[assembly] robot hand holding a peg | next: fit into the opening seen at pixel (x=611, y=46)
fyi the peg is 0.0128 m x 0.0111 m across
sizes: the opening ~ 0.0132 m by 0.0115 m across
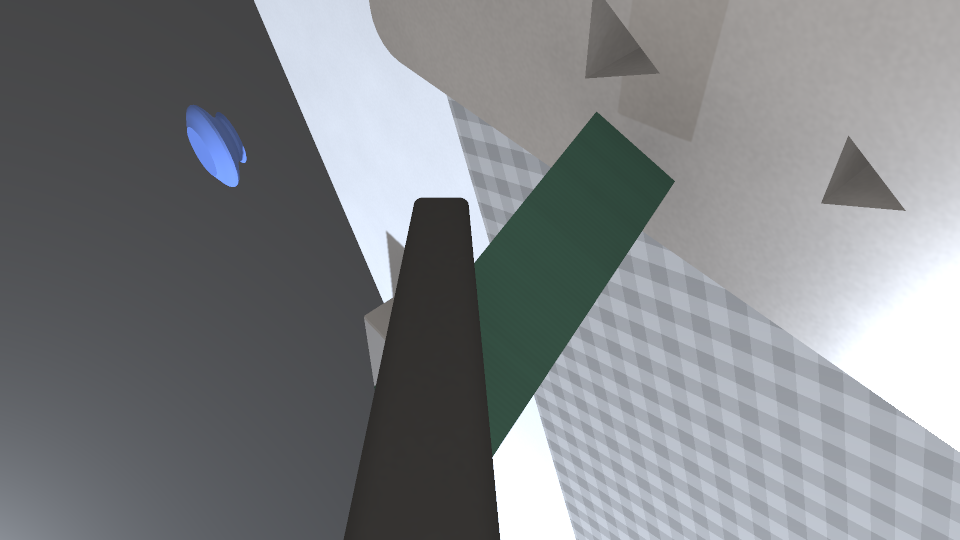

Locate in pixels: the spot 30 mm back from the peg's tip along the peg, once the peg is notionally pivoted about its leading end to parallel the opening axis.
[437, 277]
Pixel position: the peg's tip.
[622, 157]
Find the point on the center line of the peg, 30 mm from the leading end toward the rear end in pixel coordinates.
[499, 324]
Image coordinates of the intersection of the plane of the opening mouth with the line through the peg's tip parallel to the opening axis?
[644, 142]
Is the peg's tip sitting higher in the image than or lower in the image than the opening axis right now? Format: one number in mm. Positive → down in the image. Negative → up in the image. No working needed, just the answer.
+12.4
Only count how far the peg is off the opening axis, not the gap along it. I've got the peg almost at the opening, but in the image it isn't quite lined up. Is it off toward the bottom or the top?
bottom
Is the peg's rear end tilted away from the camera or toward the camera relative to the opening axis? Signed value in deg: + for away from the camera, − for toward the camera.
-9
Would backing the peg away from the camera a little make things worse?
Yes
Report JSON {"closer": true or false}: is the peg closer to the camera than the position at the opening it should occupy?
{"closer": false}
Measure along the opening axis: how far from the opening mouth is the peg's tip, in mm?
4.2 mm
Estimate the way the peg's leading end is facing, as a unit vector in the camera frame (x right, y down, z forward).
[0.53, -0.66, 0.53]
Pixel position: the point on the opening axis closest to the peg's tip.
[588, 59]
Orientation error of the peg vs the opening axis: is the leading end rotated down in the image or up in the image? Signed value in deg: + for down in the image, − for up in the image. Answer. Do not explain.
-14
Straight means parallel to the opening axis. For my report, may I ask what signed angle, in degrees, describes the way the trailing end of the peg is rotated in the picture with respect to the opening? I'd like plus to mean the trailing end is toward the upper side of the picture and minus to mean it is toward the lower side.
-14°
